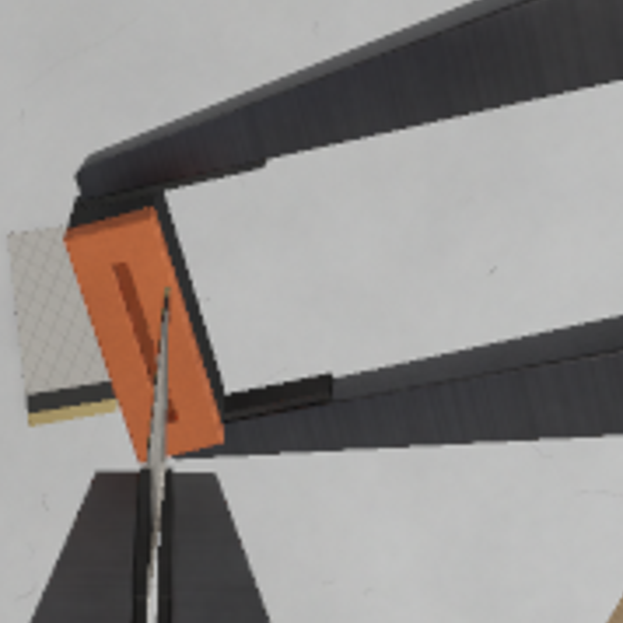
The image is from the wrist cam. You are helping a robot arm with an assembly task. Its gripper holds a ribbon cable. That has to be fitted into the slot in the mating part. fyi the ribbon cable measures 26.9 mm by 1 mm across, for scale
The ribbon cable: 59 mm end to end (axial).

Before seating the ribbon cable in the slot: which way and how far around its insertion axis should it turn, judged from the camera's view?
counterclockwise 22°

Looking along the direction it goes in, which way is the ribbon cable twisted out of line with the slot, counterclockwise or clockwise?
It's twisted 22° clockwise out of line.

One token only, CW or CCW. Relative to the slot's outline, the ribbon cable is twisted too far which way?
CW

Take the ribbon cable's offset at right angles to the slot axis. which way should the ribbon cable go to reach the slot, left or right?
left

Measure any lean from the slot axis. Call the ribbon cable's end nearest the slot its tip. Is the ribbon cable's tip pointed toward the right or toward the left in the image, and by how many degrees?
Toward the left, 2°

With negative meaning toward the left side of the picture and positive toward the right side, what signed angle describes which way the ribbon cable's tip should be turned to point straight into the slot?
+2°

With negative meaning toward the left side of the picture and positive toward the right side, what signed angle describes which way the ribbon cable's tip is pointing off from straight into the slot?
-2°

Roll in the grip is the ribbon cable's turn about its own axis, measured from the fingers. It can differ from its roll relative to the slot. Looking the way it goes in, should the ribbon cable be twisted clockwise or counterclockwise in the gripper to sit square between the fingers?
It should be twisted counterclockwise in the gripper.

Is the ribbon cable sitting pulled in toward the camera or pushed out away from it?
Pulled in toward the camera, 1.2 mm.

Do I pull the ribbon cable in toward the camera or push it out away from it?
Push it out away from the camera, 1.2 mm.
